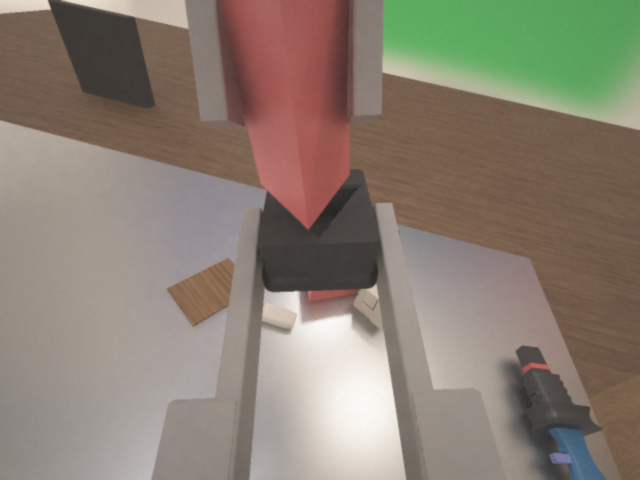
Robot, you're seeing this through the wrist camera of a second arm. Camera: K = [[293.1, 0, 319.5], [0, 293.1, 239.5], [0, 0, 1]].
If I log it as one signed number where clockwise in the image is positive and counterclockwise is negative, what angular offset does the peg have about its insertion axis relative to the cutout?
-3°
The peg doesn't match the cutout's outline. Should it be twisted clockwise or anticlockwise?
clockwise
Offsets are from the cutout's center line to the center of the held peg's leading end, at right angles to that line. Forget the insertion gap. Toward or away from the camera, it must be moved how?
Away from the camera
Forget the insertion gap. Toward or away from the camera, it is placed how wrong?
Too much toward the camera
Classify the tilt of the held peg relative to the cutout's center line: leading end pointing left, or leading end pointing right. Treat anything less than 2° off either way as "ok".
Right
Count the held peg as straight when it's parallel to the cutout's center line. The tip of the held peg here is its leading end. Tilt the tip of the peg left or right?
Left
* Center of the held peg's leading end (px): [306, 193]
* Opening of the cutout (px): [317, 201]
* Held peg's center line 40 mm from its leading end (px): [289, 55]
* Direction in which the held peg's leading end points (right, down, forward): [0.07, 0.73, 0.68]
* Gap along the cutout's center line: 8 mm
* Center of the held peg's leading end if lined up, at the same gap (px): [316, 183]
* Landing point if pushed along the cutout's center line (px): [307, 211]
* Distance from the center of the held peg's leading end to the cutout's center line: 7 mm
